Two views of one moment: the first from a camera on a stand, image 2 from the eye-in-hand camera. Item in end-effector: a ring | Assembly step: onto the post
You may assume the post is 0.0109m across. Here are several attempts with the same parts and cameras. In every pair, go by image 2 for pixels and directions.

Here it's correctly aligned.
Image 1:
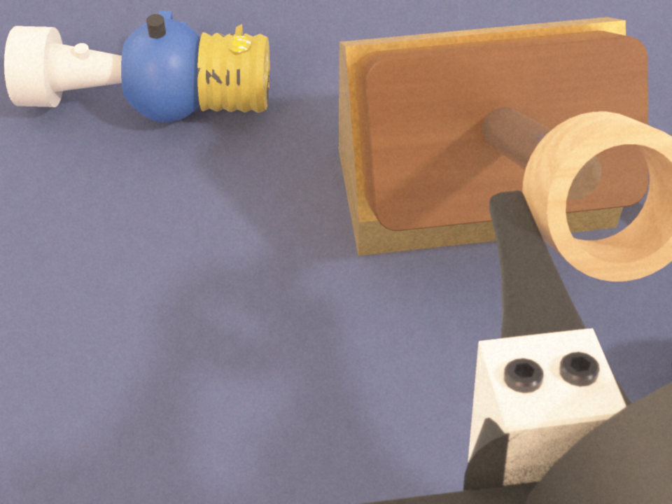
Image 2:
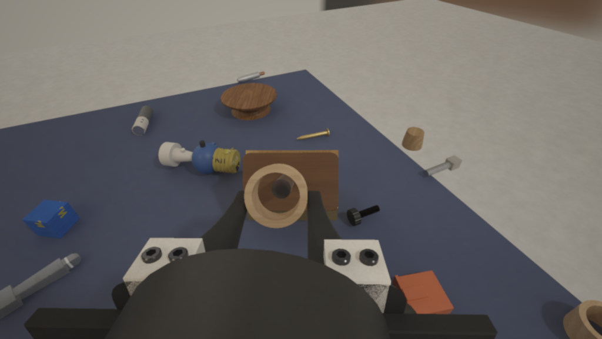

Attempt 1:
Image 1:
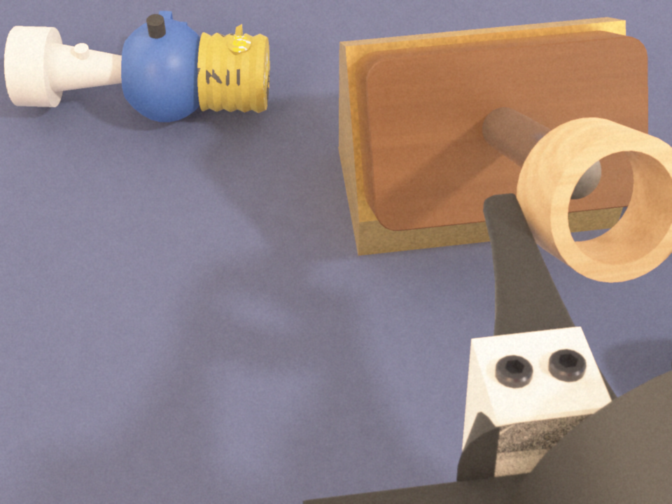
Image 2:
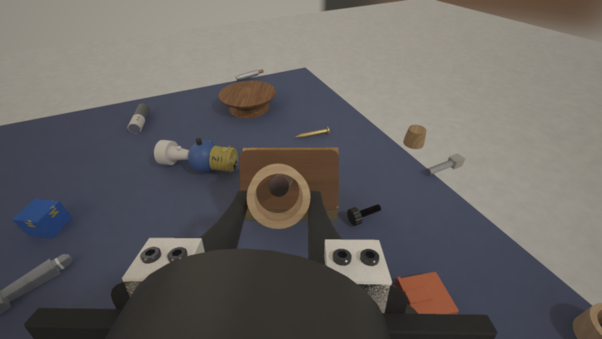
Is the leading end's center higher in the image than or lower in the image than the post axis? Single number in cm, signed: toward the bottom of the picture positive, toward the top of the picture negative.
0.2

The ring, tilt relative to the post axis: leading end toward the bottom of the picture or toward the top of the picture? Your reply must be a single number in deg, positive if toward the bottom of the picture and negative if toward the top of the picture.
-2

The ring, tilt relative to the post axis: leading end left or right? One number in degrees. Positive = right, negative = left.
-7

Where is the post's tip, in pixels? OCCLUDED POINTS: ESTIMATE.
(278, 186)

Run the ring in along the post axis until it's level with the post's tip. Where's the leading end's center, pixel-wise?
(278, 190)

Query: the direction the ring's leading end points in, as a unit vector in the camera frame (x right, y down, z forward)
[-0.10, -0.08, 0.99]

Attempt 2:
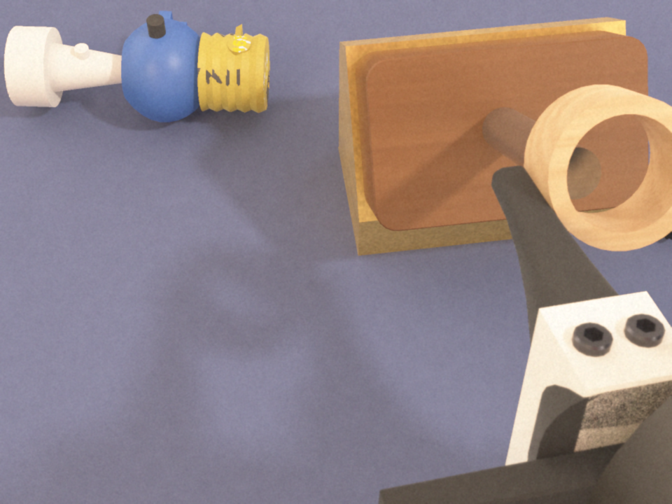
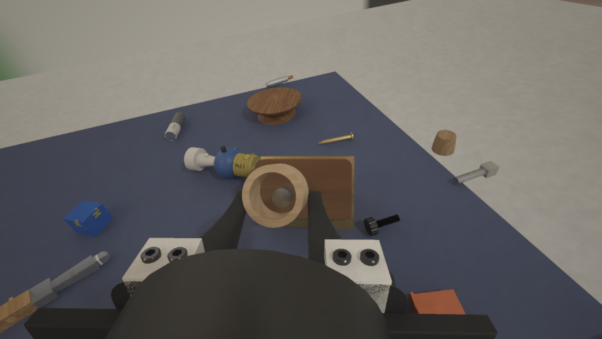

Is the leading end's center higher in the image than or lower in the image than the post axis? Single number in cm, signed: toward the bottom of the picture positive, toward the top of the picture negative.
-0.5

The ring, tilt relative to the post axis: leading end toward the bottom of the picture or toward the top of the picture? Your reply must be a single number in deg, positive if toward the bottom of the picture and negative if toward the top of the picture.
0

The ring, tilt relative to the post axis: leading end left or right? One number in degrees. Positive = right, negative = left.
0

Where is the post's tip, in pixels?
(281, 198)

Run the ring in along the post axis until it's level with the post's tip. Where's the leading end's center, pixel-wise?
(284, 189)

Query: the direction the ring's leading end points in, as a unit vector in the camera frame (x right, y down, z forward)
[0.17, -0.04, 0.98]

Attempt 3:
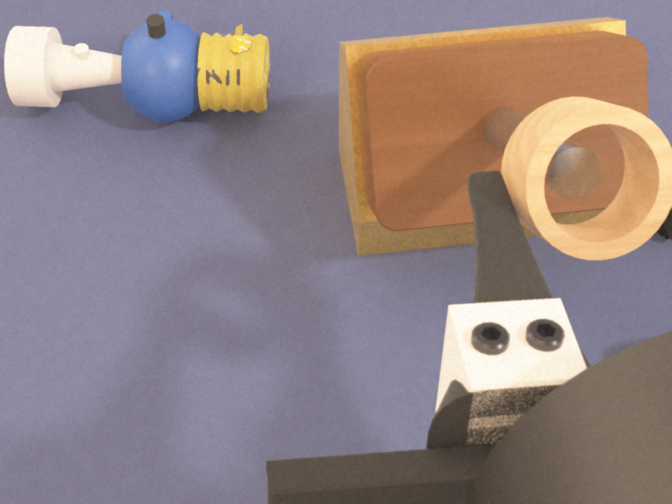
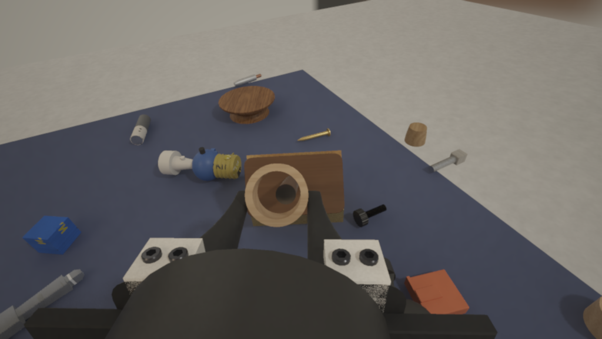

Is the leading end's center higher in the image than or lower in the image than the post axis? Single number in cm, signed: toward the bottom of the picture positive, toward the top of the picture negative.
-0.2

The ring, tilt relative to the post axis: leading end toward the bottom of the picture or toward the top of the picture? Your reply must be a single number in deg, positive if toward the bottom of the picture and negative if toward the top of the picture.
2

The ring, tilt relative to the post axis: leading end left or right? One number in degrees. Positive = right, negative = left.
-2

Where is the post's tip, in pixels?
(285, 194)

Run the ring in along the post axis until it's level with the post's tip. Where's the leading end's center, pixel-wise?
(280, 190)

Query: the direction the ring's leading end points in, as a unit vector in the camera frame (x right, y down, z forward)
[0.00, -0.02, 1.00]
